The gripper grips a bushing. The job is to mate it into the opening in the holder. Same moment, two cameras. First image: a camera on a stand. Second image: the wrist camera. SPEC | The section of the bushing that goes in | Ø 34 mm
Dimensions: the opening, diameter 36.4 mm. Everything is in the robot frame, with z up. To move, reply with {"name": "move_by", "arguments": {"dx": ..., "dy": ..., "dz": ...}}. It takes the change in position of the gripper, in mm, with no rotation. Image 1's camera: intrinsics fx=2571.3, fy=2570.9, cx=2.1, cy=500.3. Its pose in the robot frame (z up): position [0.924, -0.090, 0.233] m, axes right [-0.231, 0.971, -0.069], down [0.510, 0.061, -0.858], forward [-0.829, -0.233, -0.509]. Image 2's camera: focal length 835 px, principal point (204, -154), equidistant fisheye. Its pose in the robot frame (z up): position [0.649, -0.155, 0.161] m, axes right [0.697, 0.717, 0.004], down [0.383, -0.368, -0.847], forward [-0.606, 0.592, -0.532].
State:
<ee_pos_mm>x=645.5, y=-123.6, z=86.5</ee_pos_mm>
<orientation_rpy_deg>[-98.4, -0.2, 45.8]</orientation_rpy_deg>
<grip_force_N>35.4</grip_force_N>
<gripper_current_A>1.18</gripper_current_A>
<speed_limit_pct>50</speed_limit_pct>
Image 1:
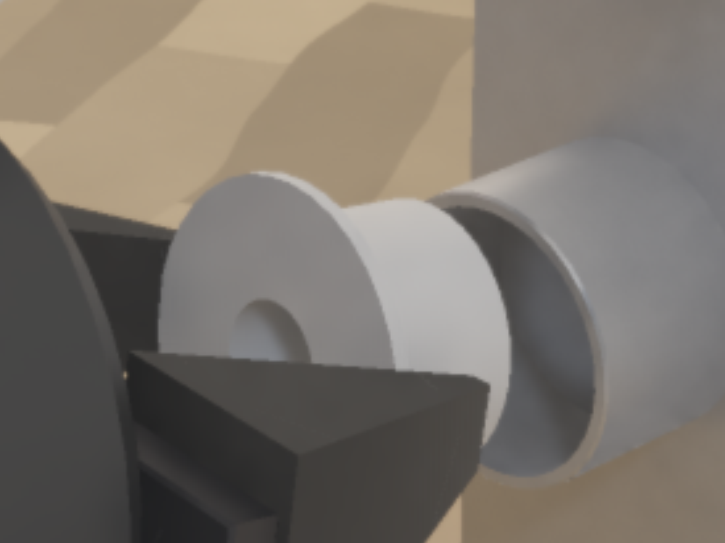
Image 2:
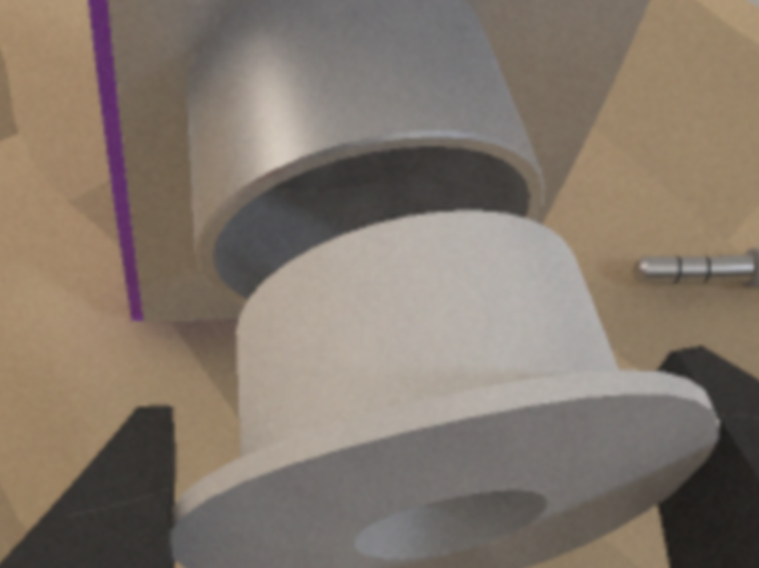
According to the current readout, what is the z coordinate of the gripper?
86.5 mm
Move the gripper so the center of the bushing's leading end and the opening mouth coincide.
{"name": "move_by", "arguments": {"dx": -10.2, "dy": 8.5, "dz": -5.9}}
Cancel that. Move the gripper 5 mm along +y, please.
{"name": "move_by", "arguments": {"dx": 0.0, "dy": 5.0, "dz": 0.0}}
